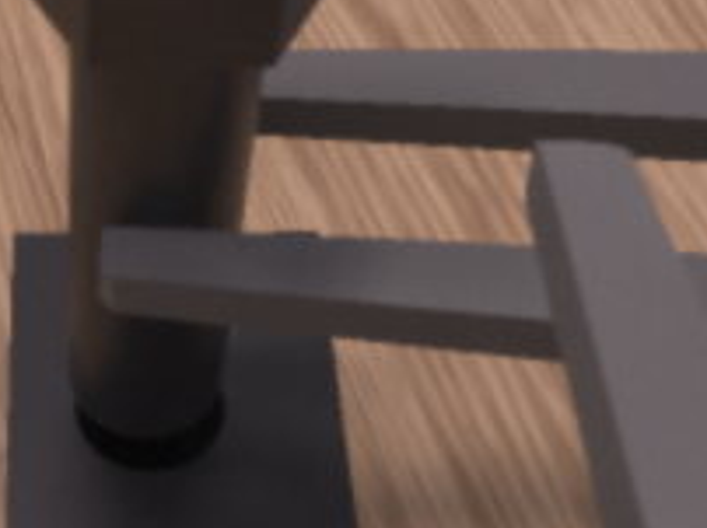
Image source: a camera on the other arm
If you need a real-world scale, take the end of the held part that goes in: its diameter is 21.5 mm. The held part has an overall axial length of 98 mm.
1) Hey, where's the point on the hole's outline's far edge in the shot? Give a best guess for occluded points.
x=154, y=343
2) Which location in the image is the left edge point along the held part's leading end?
x=76, y=369
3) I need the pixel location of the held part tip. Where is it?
x=145, y=374
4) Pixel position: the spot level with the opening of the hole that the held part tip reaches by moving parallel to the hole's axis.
x=143, y=402
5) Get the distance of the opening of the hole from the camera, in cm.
23.9 cm
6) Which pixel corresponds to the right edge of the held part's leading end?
x=213, y=378
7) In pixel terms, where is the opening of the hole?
x=150, y=405
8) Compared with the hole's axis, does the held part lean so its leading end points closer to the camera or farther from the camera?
farther
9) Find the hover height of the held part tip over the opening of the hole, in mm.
7
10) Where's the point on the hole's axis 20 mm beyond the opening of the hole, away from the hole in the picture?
x=156, y=322
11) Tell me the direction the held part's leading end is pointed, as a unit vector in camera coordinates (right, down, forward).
[-0.07, 0.64, 0.77]
